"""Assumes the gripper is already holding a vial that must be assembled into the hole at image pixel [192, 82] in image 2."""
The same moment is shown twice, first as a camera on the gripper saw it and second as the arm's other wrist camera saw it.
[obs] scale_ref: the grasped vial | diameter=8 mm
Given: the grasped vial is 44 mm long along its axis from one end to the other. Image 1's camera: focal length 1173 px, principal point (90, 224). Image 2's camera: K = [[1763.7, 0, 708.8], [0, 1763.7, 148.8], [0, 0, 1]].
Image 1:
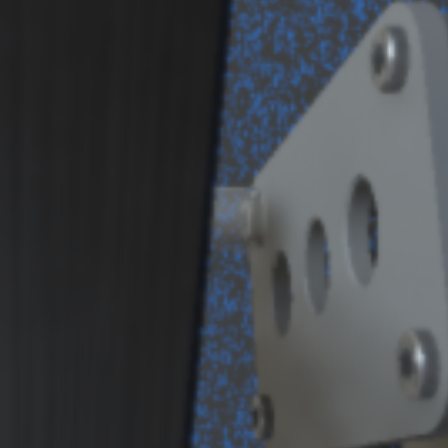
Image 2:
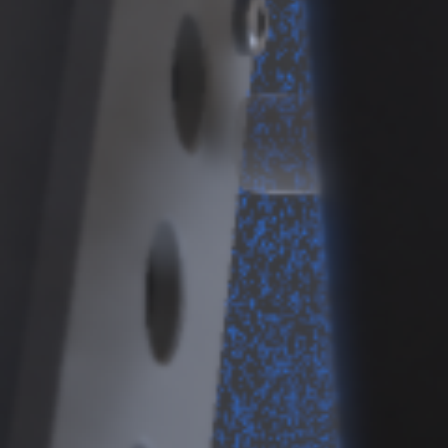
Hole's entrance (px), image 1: (280, 292)
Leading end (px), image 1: (260, 218)
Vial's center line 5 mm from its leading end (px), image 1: (220, 220)
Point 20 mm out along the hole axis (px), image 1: (119, 295)
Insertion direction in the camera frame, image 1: [1.00, -0.01, 0.08]
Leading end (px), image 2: (245, 142)
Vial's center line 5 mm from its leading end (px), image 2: (307, 144)
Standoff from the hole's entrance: 0.23 cm
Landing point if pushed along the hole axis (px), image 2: (217, 142)
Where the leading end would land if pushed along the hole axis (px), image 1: (278, 218)
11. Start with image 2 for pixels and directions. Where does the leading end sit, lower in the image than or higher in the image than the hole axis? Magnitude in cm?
0.47 cm lower
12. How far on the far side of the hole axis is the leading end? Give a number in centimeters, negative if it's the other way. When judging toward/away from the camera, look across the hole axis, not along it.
0.79
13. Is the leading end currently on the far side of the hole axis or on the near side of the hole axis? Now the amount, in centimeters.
0.79 cm to the far side
